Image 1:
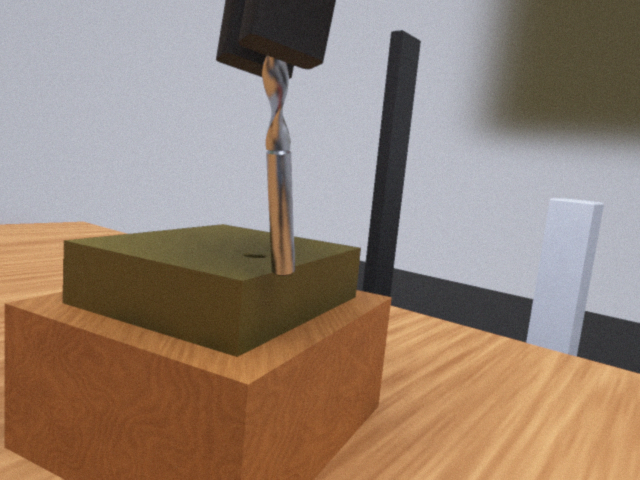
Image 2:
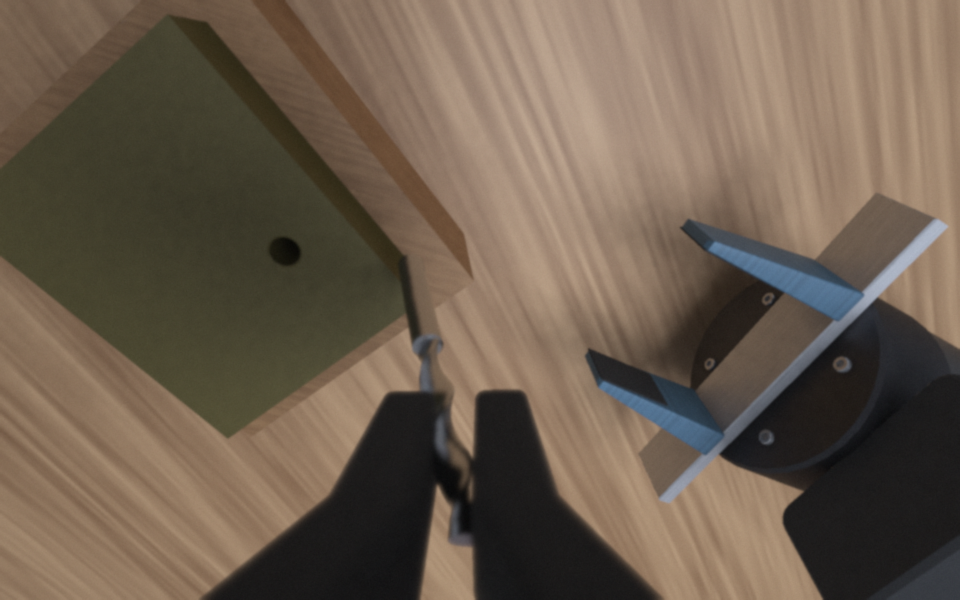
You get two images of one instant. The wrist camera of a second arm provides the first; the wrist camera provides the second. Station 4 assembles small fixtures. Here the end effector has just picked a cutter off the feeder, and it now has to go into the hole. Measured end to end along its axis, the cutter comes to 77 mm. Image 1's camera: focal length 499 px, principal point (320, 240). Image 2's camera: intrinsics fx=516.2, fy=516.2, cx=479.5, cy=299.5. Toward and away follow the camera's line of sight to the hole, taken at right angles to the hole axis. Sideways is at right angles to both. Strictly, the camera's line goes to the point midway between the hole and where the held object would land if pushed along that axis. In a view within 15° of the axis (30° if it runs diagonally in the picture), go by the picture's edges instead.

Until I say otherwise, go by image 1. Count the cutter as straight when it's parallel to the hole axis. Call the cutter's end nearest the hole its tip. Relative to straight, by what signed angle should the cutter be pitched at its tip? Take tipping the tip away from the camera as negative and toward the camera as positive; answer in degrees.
+11.0°
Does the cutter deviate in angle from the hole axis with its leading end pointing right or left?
Right
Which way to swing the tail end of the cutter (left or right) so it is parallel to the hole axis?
Right
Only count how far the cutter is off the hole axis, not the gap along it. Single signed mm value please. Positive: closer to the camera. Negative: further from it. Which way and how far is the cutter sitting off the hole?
30.6
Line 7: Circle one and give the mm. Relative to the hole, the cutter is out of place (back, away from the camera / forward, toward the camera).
Forward, toward the camera, 30.6 mm
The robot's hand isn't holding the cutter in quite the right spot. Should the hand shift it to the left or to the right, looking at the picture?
It should shift it to the left.
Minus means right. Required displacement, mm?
9.1 mm
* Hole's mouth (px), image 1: (254, 255)
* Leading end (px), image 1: (283, 272)
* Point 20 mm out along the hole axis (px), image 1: (259, 196)
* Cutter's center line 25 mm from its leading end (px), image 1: (279, 185)
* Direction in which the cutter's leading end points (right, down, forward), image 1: [0.01, 0.94, 0.34]
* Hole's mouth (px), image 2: (284, 252)
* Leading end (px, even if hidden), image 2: (410, 263)
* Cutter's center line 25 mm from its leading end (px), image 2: (422, 321)
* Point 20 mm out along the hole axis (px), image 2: (261, 282)
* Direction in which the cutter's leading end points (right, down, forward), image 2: [-0.21, -0.57, 0.80]
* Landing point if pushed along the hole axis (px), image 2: (410, 261)
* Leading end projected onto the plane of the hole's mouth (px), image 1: (282, 278)
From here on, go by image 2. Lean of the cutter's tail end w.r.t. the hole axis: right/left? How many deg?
11.3° right
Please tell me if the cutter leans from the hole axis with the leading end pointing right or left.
Left
